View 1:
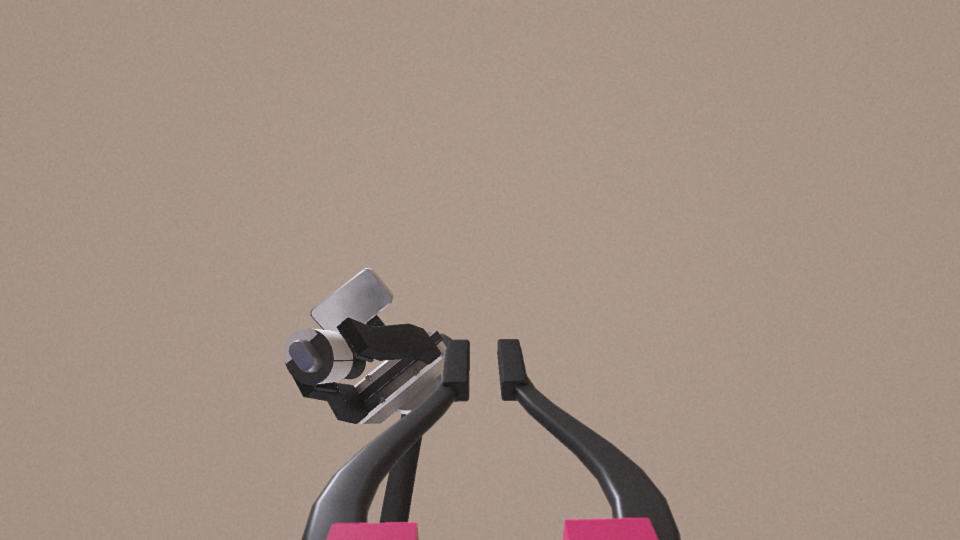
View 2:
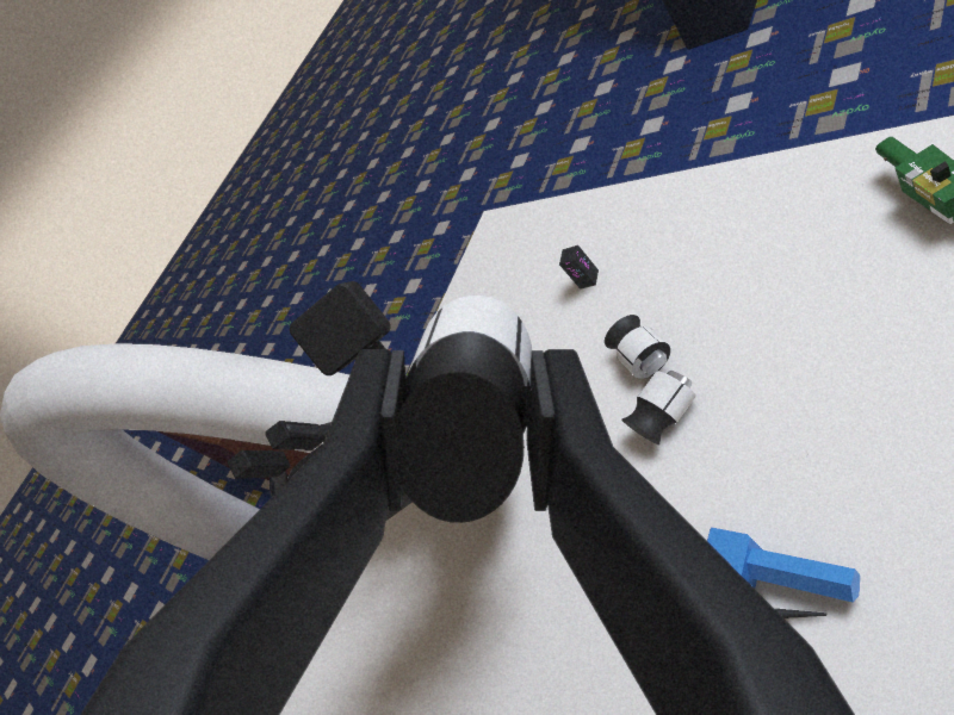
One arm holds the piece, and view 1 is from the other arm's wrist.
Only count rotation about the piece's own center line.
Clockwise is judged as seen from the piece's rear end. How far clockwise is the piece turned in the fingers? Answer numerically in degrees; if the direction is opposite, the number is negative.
5
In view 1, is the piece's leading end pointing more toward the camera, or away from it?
Toward
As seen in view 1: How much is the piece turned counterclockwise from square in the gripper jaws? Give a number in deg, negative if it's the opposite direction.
5
